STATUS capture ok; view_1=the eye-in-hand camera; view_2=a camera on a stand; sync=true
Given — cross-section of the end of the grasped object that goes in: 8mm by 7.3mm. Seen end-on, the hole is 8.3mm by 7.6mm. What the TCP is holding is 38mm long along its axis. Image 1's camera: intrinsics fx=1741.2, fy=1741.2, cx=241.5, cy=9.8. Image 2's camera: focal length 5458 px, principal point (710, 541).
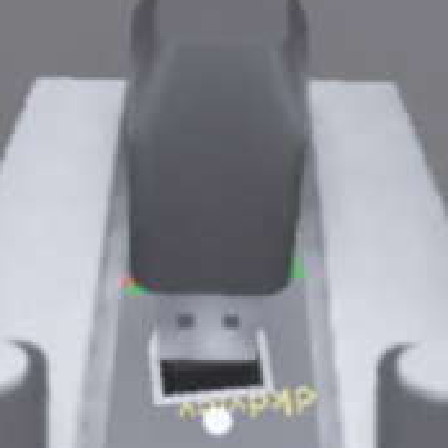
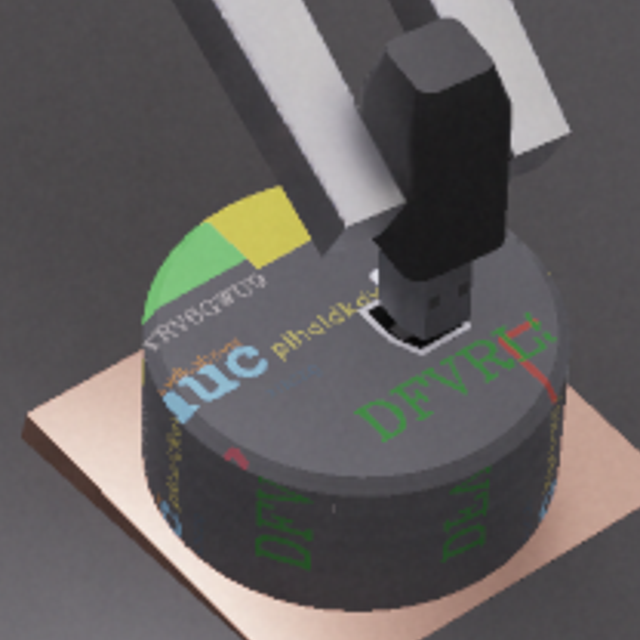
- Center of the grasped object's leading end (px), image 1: (206, 323)
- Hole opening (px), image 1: (208, 351)
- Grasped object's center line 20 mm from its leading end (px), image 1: (214, 169)
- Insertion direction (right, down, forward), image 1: [-0.02, 0.69, 0.72]
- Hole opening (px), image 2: (419, 316)
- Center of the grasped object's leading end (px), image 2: (428, 309)
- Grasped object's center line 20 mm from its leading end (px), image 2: (434, 178)
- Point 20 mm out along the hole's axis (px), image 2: (428, 183)
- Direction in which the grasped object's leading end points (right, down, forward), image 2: [-0.07, 0.63, 0.77]
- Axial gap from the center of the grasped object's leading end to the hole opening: 2.2 mm
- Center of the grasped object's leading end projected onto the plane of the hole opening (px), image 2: (427, 323)
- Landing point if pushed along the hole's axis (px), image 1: (206, 338)
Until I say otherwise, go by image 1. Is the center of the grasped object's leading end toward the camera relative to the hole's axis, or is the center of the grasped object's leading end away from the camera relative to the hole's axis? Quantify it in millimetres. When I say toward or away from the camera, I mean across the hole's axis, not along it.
1.3 mm away
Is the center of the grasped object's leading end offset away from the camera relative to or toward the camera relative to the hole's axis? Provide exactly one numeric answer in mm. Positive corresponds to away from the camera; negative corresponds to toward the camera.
1.3
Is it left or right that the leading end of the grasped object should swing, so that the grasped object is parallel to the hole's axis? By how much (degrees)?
1 degree right
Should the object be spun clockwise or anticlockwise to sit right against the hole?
anticlockwise
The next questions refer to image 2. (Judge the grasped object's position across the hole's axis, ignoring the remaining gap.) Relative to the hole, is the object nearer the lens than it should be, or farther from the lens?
Nearer
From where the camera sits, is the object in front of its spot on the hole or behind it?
in front
